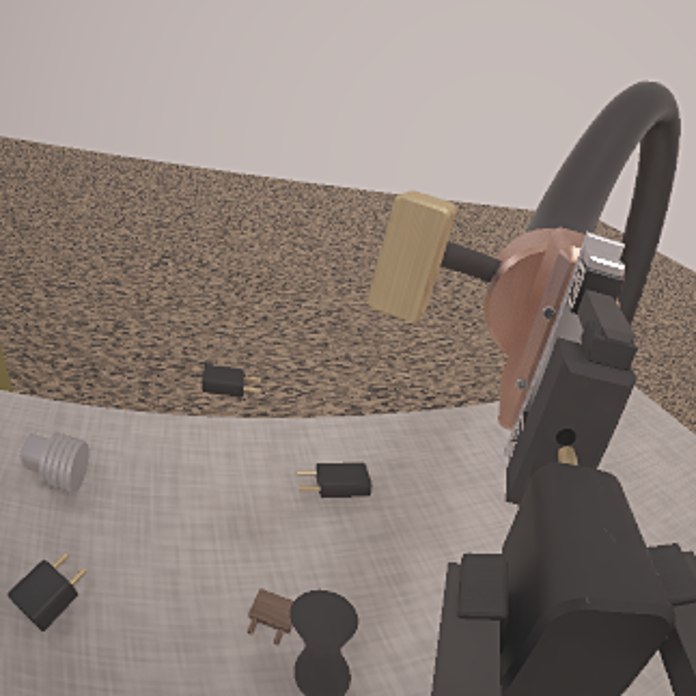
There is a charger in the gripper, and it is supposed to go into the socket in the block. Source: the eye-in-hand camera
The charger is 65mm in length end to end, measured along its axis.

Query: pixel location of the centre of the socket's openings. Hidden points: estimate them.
(554, 464)
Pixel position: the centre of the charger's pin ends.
(554, 481)
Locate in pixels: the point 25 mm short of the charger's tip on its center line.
(562, 535)
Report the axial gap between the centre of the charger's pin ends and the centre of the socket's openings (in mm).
9.8 mm
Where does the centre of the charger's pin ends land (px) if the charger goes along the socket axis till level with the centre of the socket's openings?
(551, 462)
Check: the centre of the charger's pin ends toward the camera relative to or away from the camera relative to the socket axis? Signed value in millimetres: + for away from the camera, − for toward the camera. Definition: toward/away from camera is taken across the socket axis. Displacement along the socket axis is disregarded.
-0.5
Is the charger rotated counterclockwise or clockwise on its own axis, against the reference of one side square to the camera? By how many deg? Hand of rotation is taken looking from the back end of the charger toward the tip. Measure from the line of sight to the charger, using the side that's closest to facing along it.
Clockwise, 26 degrees
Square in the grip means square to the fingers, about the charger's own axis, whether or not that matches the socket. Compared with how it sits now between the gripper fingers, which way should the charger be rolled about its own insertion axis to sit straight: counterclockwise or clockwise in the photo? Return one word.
counterclockwise
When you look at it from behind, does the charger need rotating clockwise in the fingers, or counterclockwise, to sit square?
counterclockwise
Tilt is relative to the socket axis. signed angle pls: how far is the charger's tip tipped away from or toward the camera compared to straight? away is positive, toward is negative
+5°
